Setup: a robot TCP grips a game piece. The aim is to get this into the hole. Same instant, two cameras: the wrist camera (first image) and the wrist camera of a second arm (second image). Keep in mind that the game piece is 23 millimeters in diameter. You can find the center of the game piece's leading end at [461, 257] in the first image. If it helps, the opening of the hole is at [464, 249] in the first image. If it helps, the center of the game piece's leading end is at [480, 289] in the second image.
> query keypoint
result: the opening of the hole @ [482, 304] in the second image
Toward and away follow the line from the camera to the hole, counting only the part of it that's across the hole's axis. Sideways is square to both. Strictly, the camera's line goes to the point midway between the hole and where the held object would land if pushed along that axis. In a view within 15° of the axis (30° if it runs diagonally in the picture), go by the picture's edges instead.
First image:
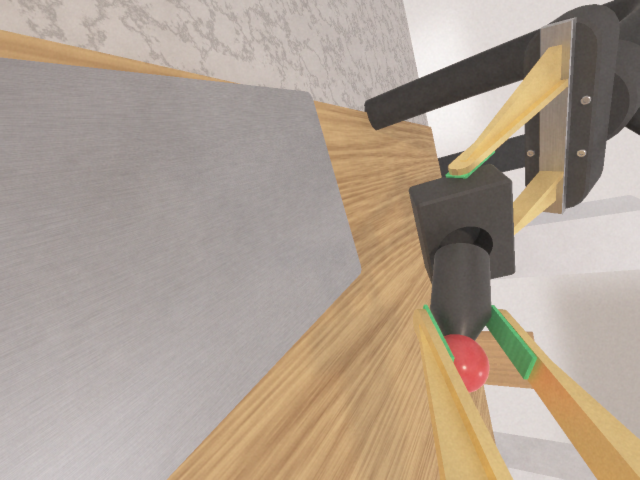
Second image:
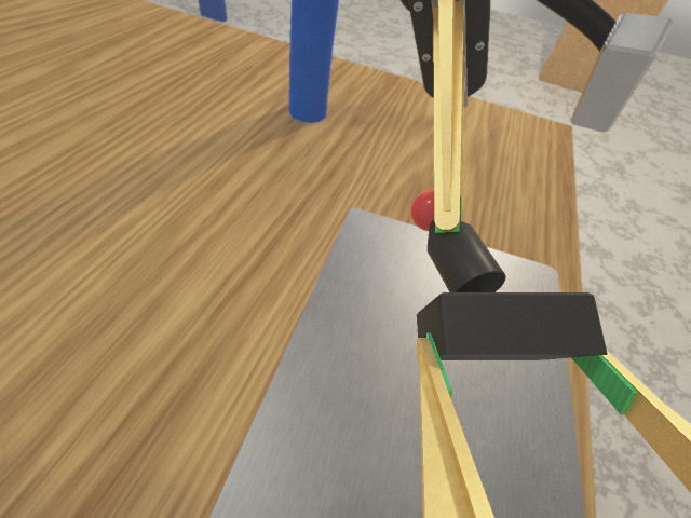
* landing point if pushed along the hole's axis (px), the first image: [456, 249]
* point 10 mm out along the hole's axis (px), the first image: [472, 261]
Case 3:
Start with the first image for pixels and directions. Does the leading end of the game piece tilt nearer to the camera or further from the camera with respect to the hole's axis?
nearer
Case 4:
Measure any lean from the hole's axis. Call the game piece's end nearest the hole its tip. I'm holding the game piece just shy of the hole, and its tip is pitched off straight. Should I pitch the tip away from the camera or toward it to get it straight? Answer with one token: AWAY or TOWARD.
AWAY
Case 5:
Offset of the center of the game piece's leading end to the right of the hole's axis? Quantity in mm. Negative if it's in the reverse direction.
-3
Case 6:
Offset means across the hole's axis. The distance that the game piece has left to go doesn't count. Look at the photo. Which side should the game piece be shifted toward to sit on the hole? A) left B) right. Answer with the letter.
B
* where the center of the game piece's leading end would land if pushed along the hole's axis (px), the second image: [482, 306]
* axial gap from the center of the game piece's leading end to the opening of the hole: 7 mm
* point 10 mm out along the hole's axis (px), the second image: [479, 280]
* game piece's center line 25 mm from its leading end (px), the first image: [459, 306]
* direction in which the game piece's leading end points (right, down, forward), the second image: [0.26, 0.76, -0.60]
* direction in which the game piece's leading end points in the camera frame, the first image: [0.28, -0.78, 0.56]
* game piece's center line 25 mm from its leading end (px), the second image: [453, 245]
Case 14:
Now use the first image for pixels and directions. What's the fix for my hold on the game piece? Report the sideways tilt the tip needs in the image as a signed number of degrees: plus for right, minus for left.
-23°
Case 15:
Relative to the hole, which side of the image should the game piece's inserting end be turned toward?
Left
